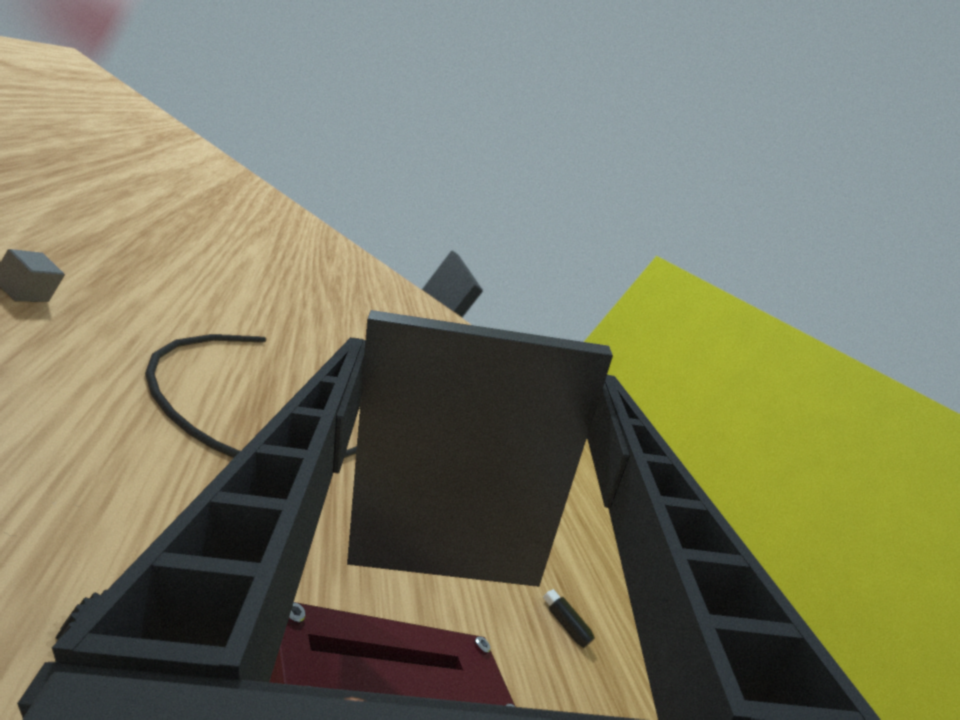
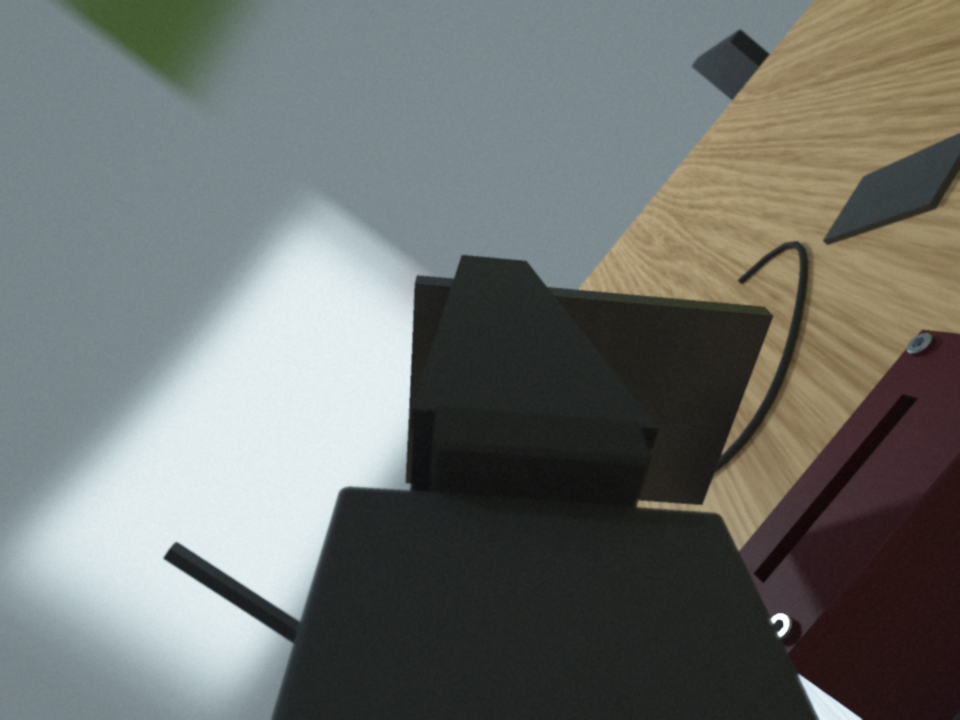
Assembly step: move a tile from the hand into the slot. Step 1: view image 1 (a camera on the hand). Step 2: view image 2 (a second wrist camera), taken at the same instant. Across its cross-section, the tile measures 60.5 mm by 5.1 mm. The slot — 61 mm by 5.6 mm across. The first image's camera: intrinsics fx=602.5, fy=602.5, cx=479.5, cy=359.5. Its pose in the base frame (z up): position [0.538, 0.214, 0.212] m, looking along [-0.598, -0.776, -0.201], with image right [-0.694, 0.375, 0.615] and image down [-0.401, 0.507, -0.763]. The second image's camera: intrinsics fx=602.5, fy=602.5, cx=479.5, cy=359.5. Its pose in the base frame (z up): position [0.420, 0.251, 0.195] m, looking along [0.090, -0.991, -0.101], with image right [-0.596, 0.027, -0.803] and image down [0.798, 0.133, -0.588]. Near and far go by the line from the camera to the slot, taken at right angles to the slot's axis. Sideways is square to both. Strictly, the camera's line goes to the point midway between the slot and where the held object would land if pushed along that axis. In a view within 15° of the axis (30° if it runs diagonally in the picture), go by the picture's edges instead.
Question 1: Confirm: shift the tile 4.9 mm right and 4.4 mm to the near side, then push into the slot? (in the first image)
Not yet. Swing the tile's tail end 20° right and 25° to the far side, pivoting on its leading end. Twist it 22° counterclockwise, as seen from its tail end. Then make that move, and guide it straight in.
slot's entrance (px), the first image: (392,653)
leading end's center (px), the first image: (444,569)
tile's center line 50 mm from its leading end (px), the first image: (469,445)
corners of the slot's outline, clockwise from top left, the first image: (307,633), (458,656), (463,670), (310,650)
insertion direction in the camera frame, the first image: [-0.61, 0.76, 0.20]
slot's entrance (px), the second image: (833,488)
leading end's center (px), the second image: (731,413)
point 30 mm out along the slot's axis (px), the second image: (745,422)
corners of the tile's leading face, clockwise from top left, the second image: (765,306), (774,315), (702,505), (697,493)
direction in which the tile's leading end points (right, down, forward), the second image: [1.00, 0.08, 0.05]
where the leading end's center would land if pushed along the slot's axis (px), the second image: (818,480)
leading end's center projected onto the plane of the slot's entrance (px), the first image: (387,635)
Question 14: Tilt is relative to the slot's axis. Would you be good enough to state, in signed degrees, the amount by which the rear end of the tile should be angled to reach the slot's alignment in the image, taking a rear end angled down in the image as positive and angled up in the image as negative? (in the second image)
-31°
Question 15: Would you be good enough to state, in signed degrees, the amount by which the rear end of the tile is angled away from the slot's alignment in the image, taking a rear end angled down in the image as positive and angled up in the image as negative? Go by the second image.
+31°
